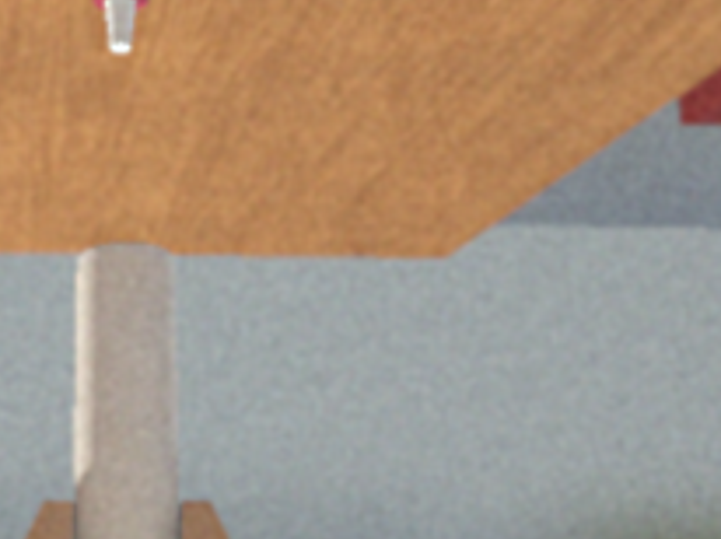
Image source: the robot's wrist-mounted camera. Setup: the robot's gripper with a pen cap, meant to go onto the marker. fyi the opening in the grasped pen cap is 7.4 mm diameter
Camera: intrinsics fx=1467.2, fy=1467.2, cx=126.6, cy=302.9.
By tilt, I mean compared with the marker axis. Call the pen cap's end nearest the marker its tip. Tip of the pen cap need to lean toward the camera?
Yes
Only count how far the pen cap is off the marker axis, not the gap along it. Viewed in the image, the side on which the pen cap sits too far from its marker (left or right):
Right
